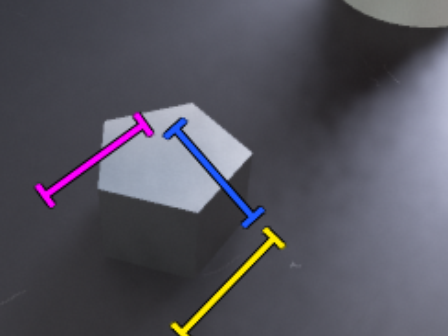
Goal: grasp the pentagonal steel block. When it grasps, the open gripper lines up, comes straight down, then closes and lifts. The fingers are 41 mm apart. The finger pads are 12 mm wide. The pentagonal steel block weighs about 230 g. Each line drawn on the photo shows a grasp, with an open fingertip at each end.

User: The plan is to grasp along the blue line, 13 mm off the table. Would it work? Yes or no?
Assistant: Yes
